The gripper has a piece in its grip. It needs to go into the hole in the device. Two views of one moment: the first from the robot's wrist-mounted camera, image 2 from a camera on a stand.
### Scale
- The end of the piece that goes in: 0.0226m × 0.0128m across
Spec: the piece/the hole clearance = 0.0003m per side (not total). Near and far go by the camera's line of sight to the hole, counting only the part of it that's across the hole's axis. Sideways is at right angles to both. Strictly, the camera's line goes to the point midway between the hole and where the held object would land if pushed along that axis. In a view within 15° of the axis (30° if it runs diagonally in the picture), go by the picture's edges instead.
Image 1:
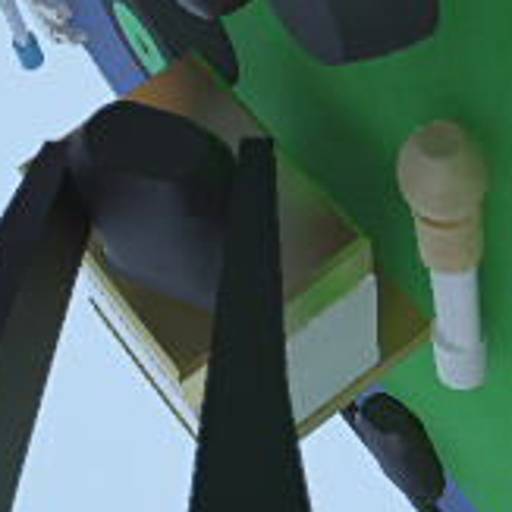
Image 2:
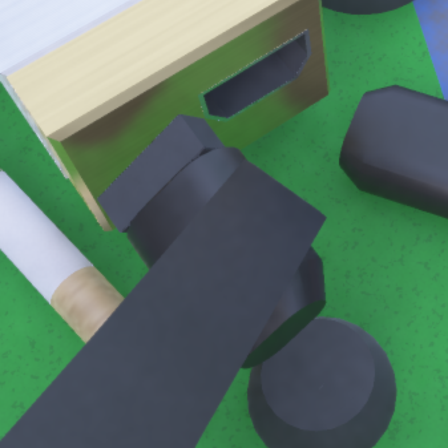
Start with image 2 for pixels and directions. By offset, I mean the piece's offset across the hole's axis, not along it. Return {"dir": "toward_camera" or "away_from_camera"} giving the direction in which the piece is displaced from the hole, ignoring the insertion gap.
{"dir": "toward_camera"}
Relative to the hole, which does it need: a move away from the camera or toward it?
away
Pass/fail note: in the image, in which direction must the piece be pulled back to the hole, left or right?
Right
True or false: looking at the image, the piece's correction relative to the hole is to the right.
True
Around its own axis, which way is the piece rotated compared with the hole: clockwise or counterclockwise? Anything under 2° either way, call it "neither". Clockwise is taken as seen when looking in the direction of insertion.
counterclockwise
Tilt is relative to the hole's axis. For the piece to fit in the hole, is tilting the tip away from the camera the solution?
Yes
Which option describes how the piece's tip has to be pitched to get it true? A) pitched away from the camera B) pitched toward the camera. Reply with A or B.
A
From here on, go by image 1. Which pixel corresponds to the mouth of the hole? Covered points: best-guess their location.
(142, 164)
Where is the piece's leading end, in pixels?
(182, 264)
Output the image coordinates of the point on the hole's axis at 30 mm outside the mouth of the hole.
(108, 76)
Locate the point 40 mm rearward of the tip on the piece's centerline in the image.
(144, 142)
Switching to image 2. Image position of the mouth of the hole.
(258, 81)
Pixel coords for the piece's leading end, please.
(158, 158)
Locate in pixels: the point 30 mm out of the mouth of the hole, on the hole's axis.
(346, 193)
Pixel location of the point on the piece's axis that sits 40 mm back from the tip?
(281, 330)
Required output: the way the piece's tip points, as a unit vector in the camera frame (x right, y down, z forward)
[-0.60, -0.73, 0.31]
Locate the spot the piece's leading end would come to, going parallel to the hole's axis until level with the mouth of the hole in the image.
(139, 132)
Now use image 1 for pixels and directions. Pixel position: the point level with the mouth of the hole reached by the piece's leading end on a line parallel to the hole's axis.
(188, 279)
